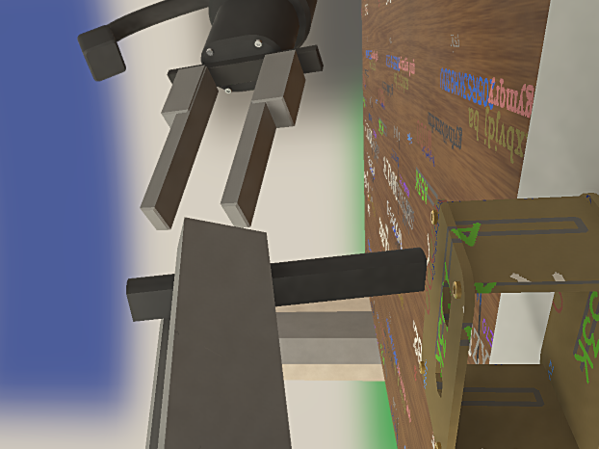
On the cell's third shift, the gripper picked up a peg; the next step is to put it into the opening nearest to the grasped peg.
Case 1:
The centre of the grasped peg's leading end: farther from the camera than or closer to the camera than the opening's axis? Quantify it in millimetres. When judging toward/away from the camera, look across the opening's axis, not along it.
farther, 1 mm
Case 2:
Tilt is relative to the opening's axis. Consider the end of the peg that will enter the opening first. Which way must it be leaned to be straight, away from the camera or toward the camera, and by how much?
Toward the camera, 8°
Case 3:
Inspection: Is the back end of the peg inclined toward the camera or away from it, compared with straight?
The back end is inclined 8° toward the camera.
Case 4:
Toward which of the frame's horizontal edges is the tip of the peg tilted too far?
Toward the top edge
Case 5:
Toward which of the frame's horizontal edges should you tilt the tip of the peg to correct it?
Toward the bottom edge
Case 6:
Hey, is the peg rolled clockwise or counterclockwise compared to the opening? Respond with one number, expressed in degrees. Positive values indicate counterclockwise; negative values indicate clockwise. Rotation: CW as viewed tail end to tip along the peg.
0
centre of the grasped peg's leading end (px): [421, 269]
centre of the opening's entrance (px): [446, 303]
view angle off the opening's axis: 80°
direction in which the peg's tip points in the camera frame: [0.99, -0.11, -0.03]
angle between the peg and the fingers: 88°
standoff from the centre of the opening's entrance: 6 mm
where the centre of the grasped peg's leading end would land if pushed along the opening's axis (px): [444, 268]
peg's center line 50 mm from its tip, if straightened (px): [230, 273]
